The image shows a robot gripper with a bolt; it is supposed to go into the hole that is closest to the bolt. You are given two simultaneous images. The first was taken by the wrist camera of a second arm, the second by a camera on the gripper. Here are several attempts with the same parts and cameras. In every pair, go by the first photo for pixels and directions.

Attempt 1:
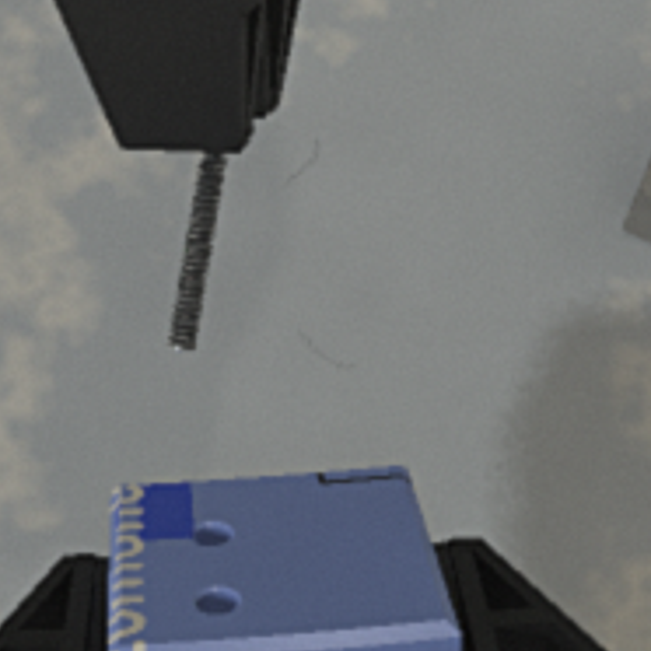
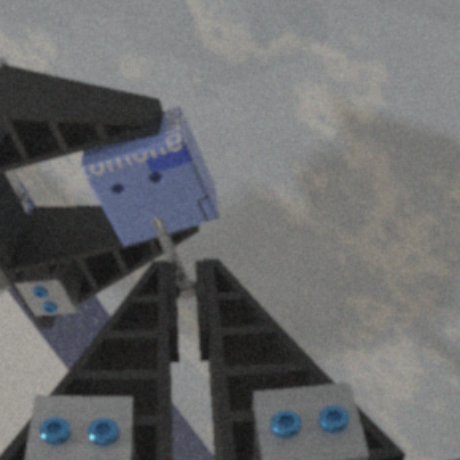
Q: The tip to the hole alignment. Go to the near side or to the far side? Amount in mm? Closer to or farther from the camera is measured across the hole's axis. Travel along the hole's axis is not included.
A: Near side, 0.9 mm
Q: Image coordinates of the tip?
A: (181, 348)
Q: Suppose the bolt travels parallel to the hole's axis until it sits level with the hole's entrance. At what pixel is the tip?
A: (193, 529)

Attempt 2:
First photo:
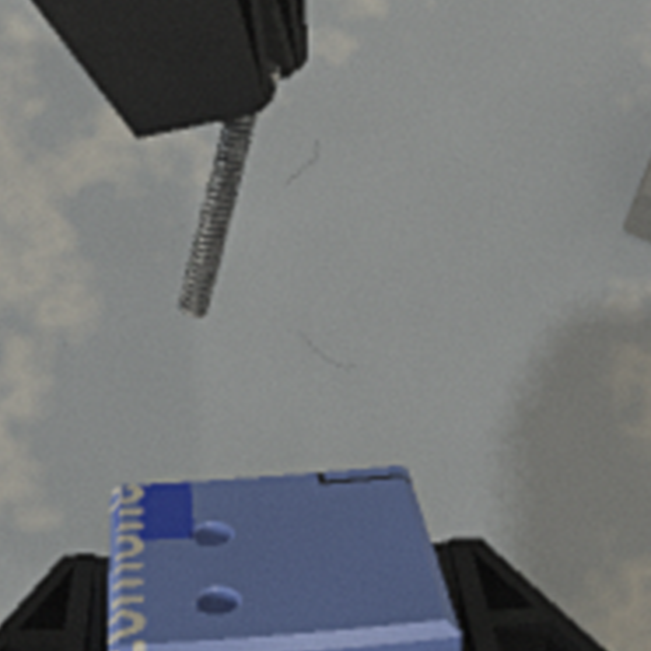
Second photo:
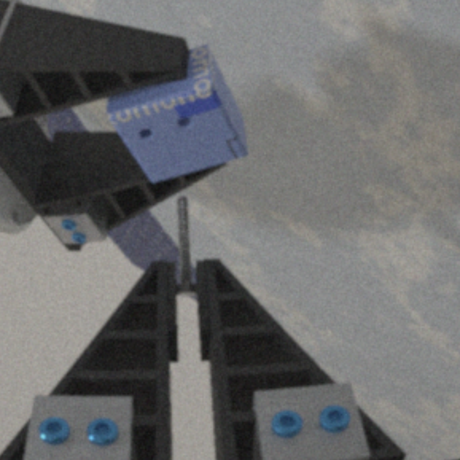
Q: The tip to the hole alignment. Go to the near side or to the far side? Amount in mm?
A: Far side, 1.8 mm
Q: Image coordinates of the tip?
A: (192, 310)
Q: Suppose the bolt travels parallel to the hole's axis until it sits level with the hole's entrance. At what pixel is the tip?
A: (207, 543)

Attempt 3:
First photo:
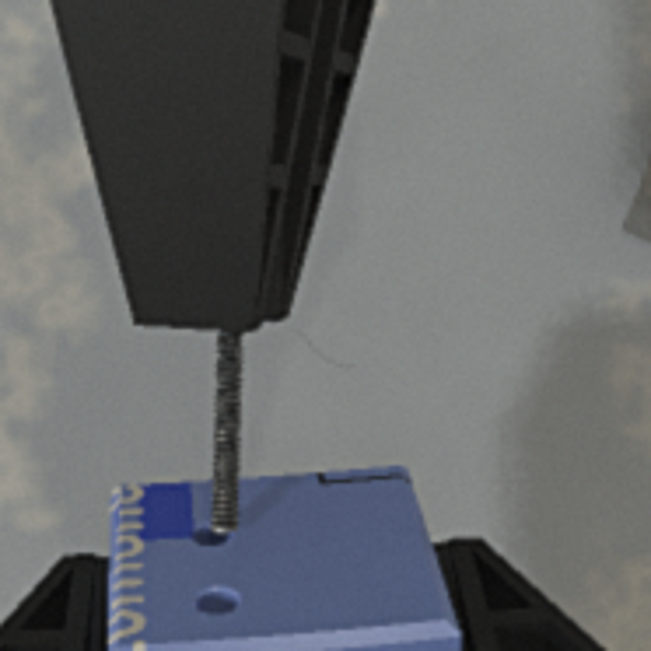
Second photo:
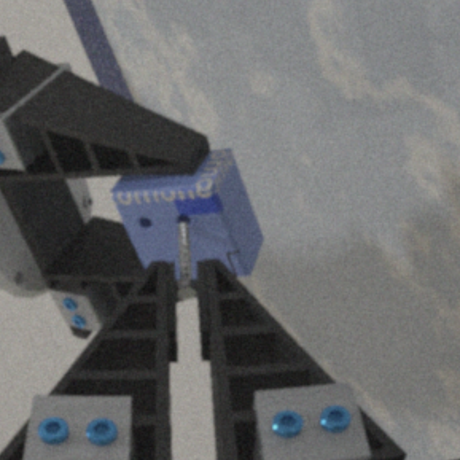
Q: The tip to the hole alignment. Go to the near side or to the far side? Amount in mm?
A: Far side, 0.4 mm
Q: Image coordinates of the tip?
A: (224, 530)
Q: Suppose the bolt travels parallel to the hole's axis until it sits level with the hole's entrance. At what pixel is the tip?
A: (224, 534)

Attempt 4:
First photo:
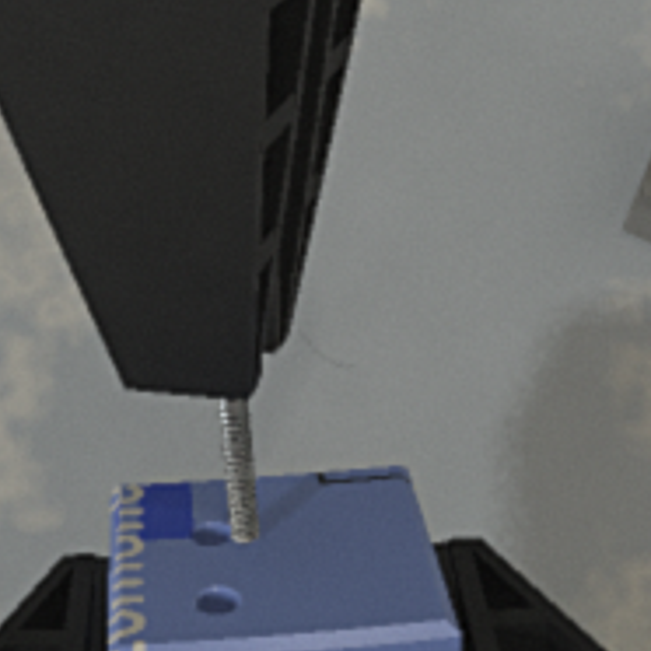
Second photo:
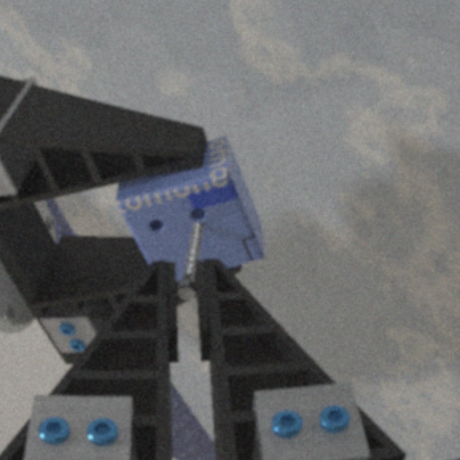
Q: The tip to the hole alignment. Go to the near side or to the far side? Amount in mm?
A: Far side, 1.1 mm
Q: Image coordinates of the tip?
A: (245, 535)
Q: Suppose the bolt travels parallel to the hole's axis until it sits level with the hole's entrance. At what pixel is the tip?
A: (245, 537)

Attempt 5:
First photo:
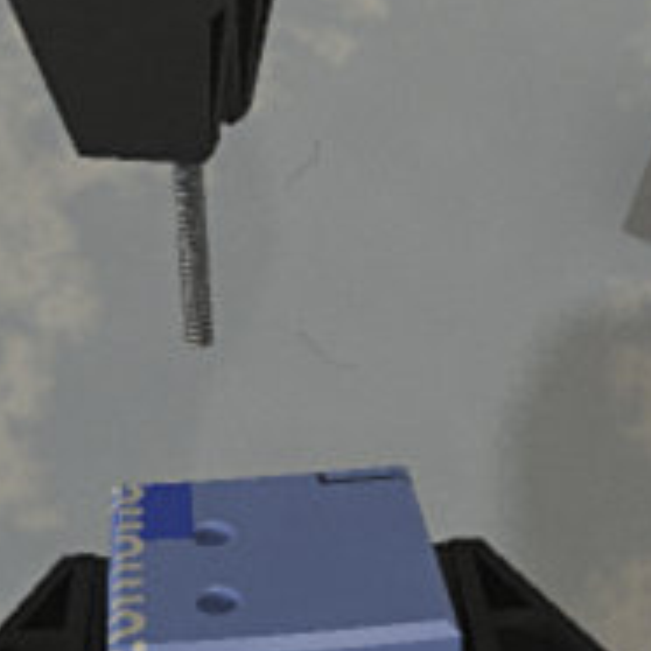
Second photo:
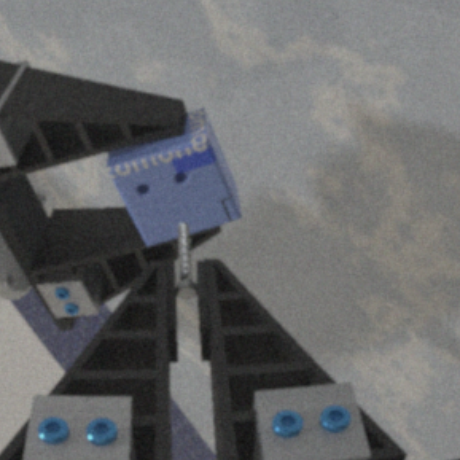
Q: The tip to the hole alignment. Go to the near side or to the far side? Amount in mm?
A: 0.0 mm
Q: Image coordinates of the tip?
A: (199, 344)
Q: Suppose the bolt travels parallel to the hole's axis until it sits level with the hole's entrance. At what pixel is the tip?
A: (211, 533)

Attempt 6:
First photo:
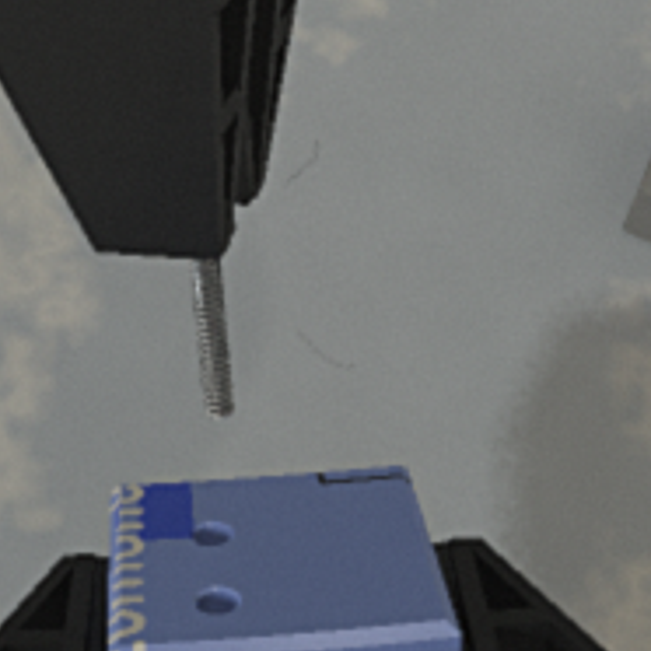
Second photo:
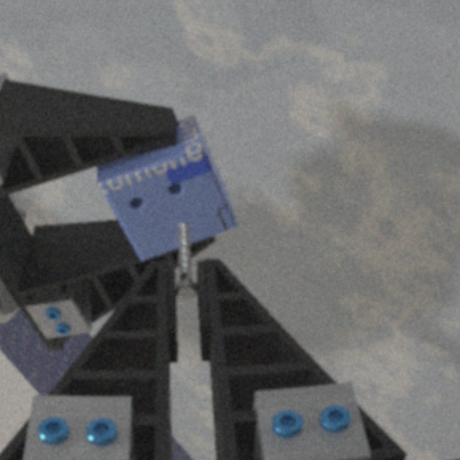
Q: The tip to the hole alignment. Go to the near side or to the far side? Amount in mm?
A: Far side, 0.2 mm
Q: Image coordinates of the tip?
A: (219, 411)
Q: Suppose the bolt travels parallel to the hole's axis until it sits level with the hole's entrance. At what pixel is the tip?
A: (226, 533)
